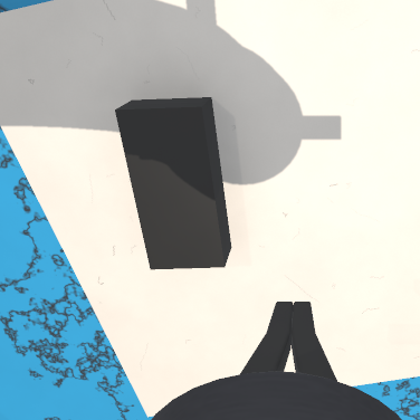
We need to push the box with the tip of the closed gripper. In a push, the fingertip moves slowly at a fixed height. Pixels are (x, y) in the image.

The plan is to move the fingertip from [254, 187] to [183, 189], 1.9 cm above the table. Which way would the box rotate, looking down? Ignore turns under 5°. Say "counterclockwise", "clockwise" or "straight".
straight
